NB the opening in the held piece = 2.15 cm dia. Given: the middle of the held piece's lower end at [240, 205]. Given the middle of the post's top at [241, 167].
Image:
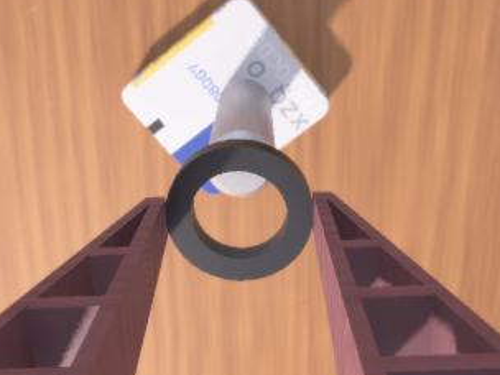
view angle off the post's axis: 22°
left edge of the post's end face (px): [212, 165]
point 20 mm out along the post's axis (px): [239, 200]
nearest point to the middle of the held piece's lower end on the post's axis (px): [239, 197]
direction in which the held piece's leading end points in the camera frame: [0.03, -0.29, 0.96]
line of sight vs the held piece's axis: 26°
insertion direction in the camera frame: [-0.01, -0.29, 0.96]
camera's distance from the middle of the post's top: 15.2 cm
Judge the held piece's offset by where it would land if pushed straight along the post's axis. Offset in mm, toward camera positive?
-2.0 mm
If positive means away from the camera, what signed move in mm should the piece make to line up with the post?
-2.0 mm
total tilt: 3°
